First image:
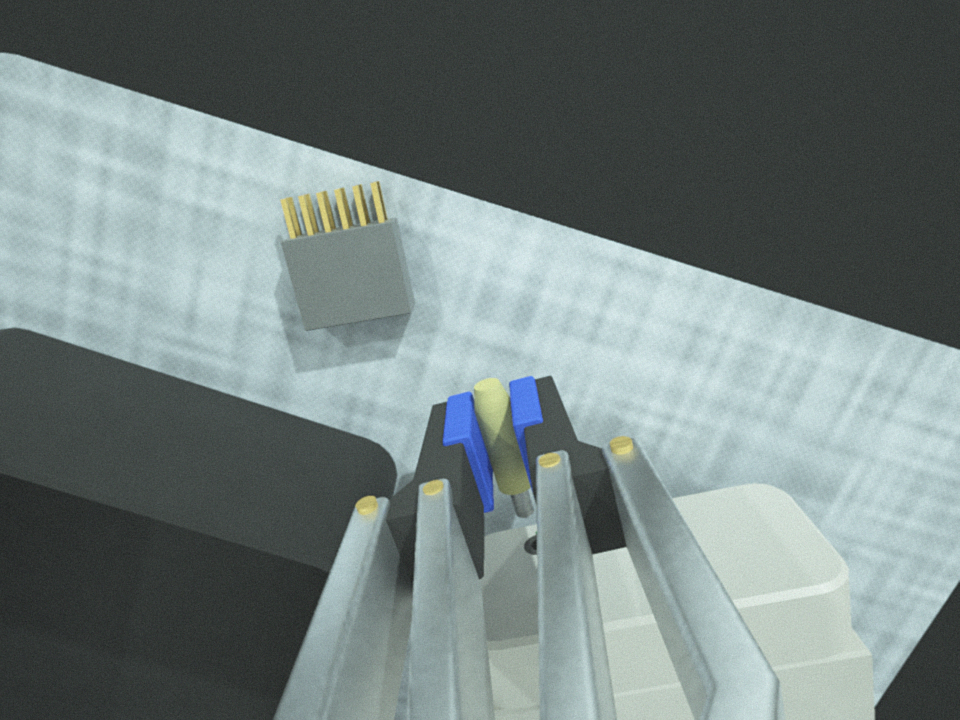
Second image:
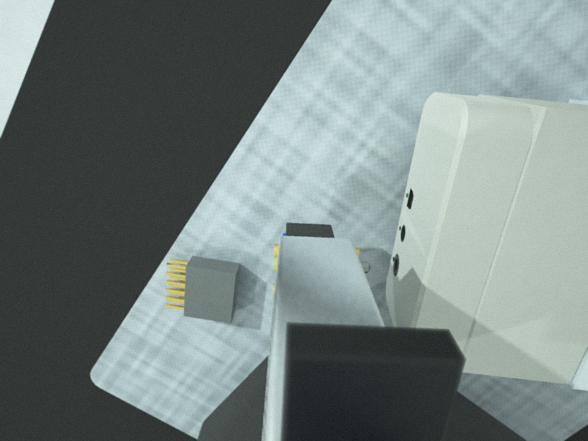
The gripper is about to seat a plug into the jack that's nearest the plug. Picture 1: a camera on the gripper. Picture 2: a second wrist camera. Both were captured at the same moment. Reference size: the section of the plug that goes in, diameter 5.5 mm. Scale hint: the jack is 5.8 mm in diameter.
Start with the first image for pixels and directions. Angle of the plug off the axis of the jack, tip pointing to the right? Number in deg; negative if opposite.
3
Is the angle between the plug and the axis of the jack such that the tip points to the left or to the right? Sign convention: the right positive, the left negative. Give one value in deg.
3
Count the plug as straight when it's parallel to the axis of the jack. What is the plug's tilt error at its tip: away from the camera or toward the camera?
The tip is off by 3° away from the camera.
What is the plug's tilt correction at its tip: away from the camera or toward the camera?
The tip needs 3° toward the camera.
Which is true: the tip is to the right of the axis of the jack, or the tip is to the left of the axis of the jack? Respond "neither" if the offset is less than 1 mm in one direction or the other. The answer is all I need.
Left
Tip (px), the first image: (525, 514)
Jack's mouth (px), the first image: (540, 544)
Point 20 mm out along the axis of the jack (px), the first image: (527, 487)
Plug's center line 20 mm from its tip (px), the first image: (508, 457)
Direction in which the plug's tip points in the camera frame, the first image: [0.27, 0.89, 0.37]
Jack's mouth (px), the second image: (396, 264)
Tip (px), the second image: (369, 267)
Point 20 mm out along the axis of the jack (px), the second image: (352, 260)
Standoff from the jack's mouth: 12.1 mm
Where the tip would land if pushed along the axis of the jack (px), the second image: (395, 270)
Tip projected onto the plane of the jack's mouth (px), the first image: (533, 548)
